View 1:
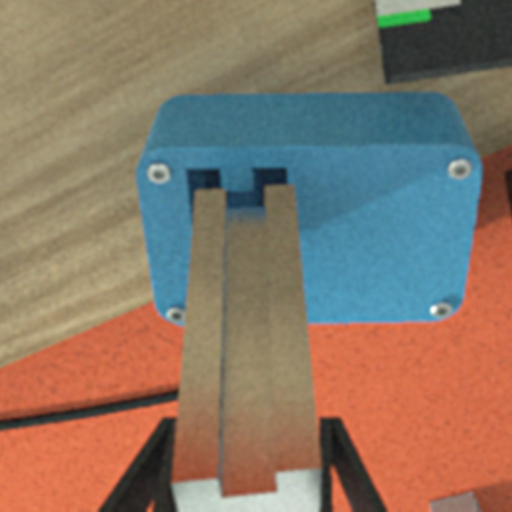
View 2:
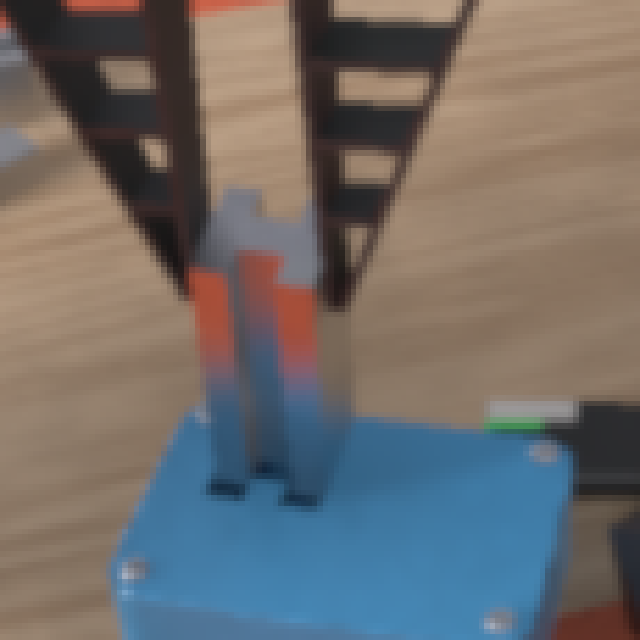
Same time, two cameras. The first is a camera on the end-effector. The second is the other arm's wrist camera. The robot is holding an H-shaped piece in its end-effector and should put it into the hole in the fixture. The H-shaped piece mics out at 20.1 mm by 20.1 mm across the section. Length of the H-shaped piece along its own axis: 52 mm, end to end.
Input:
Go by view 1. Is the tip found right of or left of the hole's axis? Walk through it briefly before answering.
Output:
Tip at (247, 220), hole at (238, 207)
Gap along the axis ≈ 4.3 mm
Pushed straight in, it lands at (248, 207)
Its miss has a component of 9.7 px right
Scale that way ≈ 4.59 px/mm
Offset = 9.7 / 4.59 = 2.1 mm
Answer: right

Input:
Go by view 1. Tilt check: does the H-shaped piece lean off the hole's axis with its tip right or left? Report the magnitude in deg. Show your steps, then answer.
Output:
Tip at (247, 220)
50 mm back along its center line: (250, 492)
If it were straight, that would be at (223, 469)
The difference has a component of 30.5 px right
At about 6.99 px/mm, that's 30.5 / 6.99 = 4.4 mm
Its rear end leans asin(4.4 / 50) = 5° that way, so its tip points left
Answer: left, 5°

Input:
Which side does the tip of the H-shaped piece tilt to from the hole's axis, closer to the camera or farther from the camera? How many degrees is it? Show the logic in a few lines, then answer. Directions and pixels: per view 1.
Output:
Tip at (247, 220)
50 mm back along its center line: (250, 492)
If it were straight, that would be at (223, 469)
The difference has a component of 26.1 px farther from the camera
At about 4.17 px/mm, that's 26.1 / 4.17 = 6.3 mm
Its rear end leans asin(6.3 / 50) = 7° that way, so its tip points closer to the camera
Answer: closer, 7°

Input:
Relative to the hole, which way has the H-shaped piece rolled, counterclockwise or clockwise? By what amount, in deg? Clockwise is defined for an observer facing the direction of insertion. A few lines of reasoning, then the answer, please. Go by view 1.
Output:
Across its tip, its midline runs from (199, 223) to (294, 217)
Matched to the hole, that would run from (199, 223) to (294, 217)
So it's rolled about 0°
Answer: 0°
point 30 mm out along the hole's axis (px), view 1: (225, 323)
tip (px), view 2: (286, 447)
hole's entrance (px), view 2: (277, 463)
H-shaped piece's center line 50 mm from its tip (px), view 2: (268, 243)
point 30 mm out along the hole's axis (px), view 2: (261, 332)
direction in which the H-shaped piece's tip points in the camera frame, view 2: [-0.01, 0.67, 0.74]
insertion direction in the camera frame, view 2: [0.03, 0.77, 0.63]
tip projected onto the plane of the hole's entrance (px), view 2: (288, 464)

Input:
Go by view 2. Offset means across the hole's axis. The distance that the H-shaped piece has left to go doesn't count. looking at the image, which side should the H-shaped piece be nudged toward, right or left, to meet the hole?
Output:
left

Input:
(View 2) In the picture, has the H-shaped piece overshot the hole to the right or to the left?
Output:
It has overshot to the right.
